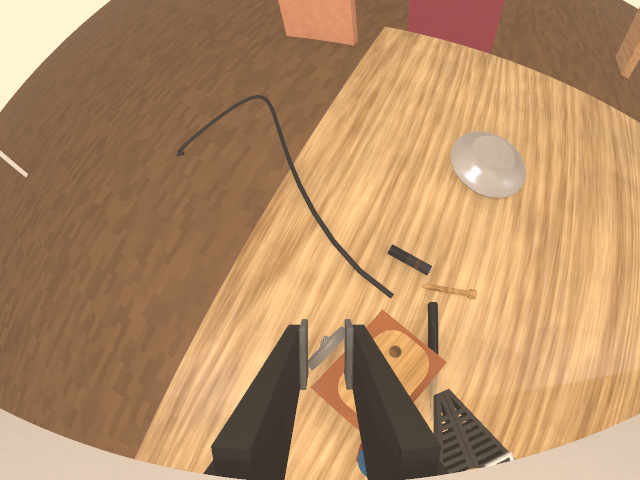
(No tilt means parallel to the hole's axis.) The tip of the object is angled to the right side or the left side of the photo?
It is angled to the left side.
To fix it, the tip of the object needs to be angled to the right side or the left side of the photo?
It needs to be angled to the right side.
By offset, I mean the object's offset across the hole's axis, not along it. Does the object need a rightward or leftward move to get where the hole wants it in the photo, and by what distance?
Rightward, 35.3 mm
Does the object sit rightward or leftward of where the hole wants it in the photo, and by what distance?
Leftward, 35.3 mm
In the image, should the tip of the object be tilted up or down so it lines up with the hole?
down
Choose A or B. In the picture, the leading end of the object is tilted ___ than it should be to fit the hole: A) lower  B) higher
B
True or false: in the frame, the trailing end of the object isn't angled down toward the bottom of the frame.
False
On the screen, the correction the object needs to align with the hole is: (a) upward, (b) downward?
(b) downward
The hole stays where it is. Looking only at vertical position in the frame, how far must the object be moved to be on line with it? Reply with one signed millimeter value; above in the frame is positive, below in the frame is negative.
-6.6 mm
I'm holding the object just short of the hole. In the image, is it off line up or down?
up
